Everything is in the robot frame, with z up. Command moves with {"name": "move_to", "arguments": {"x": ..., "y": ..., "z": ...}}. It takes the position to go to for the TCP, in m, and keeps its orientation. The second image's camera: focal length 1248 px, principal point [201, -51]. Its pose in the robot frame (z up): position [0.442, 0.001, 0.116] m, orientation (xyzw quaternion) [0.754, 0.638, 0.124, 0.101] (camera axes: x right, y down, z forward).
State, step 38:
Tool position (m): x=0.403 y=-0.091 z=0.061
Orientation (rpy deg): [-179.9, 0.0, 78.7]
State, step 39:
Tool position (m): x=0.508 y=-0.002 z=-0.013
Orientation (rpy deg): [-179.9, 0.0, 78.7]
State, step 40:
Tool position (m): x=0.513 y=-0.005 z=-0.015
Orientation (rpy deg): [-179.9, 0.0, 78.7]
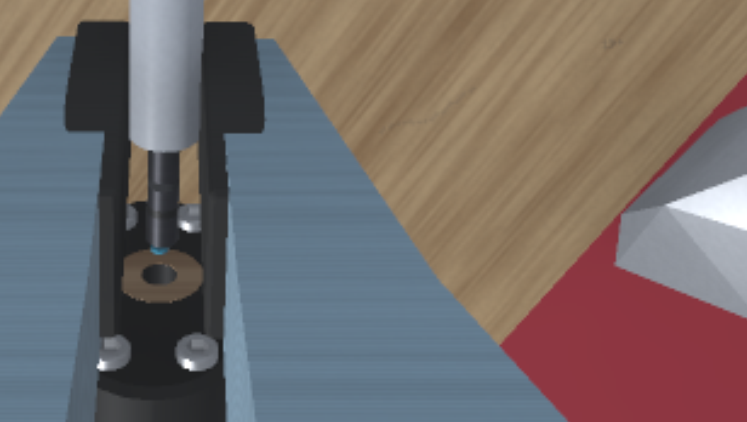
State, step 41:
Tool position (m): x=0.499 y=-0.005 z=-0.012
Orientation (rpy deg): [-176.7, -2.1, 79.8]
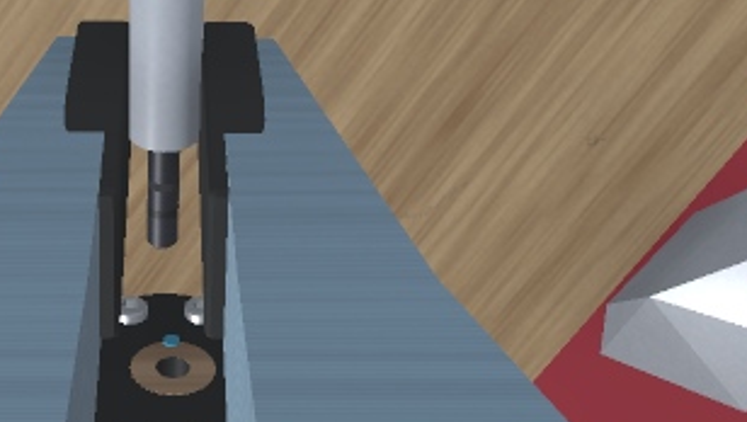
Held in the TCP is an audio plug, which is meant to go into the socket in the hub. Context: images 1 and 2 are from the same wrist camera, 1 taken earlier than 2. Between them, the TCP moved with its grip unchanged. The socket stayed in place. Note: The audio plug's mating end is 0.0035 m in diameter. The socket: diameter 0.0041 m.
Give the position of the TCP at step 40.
x=0.513 y=-0.005 z=-0.015

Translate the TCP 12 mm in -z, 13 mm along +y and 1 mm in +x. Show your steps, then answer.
Now at x=0.499 y=-0.005 z=-0.012
Move by x=0.001 y=0.013 z=-0.012
x: 0.499 + 0.001 = 0.500
y: -0.005 + 0.013 = 0.008
z: -0.012 - 0.012 = -0.024
Final answer: {"name": "move_to", "arguments": {"x": 0.500, "y": 0.008, "z": -0.024}}

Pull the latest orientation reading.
[-176.7, -2.1, 79.8]
